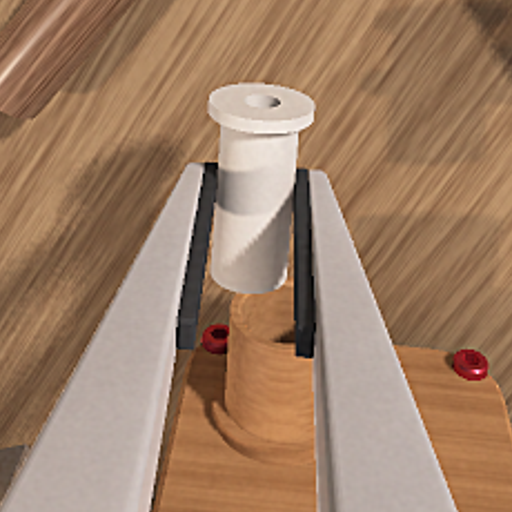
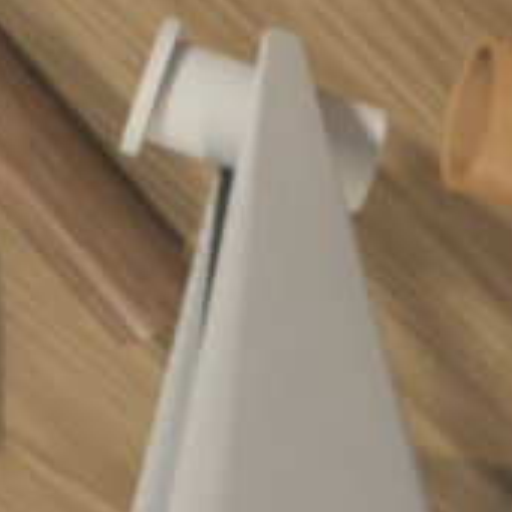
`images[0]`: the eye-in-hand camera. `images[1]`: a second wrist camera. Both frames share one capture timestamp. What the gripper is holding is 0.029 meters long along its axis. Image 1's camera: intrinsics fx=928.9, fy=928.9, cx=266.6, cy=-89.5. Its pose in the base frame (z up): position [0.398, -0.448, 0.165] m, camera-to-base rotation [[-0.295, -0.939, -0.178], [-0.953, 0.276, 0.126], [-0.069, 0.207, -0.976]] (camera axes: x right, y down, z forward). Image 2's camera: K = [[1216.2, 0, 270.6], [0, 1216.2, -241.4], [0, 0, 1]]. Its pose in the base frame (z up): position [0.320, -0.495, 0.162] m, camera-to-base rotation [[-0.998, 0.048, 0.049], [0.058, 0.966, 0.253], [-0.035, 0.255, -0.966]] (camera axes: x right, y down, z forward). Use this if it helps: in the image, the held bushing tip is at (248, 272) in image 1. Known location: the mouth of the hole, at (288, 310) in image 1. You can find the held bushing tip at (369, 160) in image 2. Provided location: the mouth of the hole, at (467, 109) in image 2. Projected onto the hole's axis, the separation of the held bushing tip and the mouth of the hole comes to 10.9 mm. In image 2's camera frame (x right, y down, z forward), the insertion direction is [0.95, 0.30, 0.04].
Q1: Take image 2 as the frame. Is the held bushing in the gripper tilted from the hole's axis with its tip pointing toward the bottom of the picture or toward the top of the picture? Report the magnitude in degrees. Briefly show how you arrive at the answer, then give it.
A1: Tip at (369, 160)
20 mm back along its center line: (212, 106)
If it were straight, that would be at (210, 113)
The difference has a component of 6.9 px toward the top of the picture
At about 8.66 px/mm, that's 6.9 / 8.66 = 0.8 mm
Its tail end leans asin(0.8 / 20) = 2° that way, so its tip points toward the bottom of the picture
Answer: 2° down
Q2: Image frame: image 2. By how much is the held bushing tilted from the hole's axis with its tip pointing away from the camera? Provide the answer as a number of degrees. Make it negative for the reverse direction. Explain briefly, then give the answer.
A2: If it were straight, the held bushing would be seen about 78° from end-on
It's seen about 81° from end-on
Its tail end leans 81 - 78 = 3° further from the camera, so its tip points nearer to the camera
Answer: -3
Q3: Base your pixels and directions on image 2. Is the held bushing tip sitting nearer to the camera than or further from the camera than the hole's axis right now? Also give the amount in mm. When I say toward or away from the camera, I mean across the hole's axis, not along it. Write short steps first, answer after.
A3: Image 2: tip at (369, 160), hole at (467, 109)
Image 1: tip at (248, 272), hole at (288, 310)
Let g be the gap along the axis, d the offset away from image 2's camera, and s the offset downward in image 2
s ≈ 9.2 mm
In image 2 it looks 9.8 mm out along the axis: 0.96 g + 0.27 d - 0.01 s = 9.8
In image 1 it looks -6.7 mm across the axis (right is positive): -0.49 d - 0.87 s = -6.7
Solving: g = 11.1 mm, d = -2.7 mm
Answer: 2.7 mm nearer
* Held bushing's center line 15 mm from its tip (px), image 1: (255, 184)
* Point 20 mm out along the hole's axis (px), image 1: (296, 203)
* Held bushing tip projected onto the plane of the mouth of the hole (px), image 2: (455, 186)
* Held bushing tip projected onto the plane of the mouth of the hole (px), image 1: (244, 332)
